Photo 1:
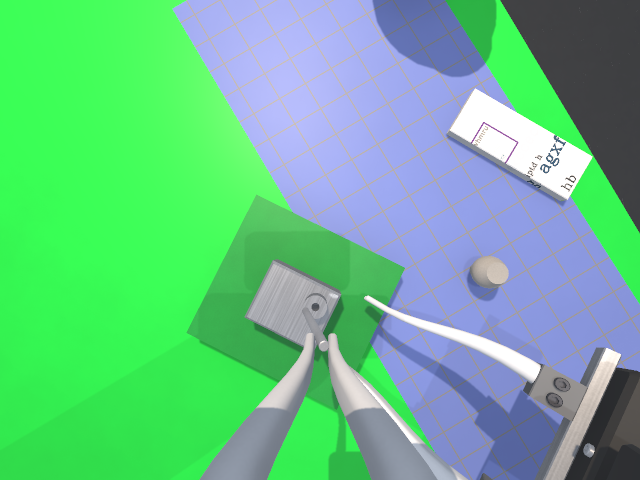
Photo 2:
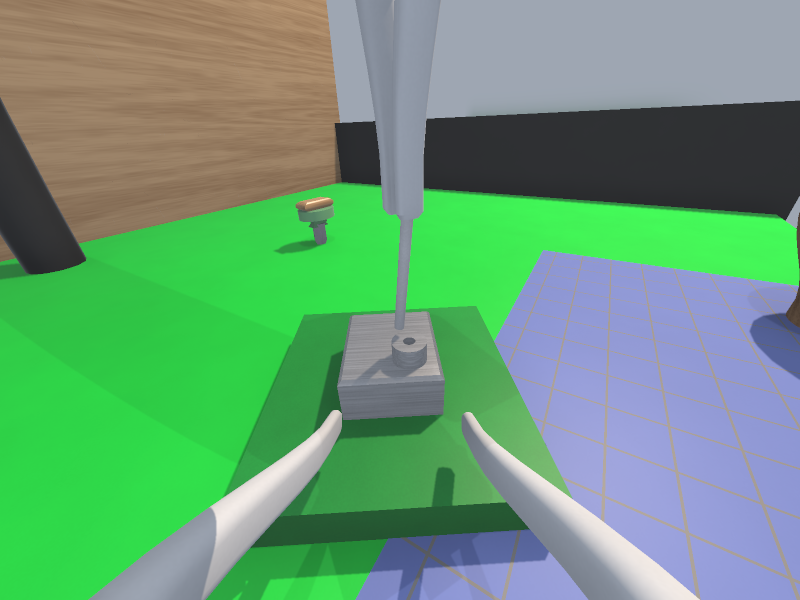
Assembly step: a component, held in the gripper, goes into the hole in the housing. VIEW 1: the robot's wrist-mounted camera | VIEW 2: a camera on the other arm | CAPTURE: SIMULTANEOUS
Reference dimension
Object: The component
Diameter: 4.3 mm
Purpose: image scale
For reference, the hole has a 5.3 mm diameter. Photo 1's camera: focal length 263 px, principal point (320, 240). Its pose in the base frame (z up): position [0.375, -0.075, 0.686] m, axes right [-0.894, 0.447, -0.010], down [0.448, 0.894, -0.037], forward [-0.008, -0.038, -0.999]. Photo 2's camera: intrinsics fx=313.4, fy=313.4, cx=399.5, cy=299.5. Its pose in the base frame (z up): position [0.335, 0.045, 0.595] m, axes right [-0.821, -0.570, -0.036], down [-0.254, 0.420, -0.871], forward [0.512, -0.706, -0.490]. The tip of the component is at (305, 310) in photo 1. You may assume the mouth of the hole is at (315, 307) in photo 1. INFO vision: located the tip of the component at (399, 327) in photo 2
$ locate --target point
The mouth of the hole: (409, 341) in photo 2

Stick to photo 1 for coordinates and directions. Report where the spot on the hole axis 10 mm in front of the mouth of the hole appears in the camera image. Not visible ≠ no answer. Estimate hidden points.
(314, 310)
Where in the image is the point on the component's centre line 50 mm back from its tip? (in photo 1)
(318, 335)
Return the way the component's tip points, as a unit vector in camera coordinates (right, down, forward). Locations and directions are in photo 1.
[-0.17, 0.04, 0.98]
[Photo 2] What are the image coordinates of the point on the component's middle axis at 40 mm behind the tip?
(405, 245)
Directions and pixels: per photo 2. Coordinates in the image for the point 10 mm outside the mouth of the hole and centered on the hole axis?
(408, 321)
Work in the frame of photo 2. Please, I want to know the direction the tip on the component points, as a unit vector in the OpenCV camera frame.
[-0.05, 0.78, 0.62]
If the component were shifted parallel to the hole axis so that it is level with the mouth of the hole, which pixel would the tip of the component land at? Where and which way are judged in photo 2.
(399, 334)
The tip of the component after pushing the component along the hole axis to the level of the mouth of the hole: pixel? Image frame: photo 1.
(305, 309)
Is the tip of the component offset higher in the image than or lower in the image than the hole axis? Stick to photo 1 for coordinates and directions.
Lower
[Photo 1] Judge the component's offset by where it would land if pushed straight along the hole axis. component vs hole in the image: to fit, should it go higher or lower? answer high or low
high
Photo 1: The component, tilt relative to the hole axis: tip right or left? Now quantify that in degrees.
Left, 10 degrees
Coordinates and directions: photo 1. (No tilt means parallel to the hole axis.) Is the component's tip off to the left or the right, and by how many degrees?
The left, 10°
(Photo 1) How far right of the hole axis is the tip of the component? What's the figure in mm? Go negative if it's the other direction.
-6
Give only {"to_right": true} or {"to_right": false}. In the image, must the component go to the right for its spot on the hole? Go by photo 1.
{"to_right": true}
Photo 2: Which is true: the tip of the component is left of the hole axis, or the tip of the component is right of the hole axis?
Left
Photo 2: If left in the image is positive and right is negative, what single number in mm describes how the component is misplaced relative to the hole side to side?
+4 mm
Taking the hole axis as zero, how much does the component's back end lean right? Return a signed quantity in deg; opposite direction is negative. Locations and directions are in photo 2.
+5
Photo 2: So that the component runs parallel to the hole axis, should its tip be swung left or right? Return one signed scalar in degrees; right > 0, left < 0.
+5
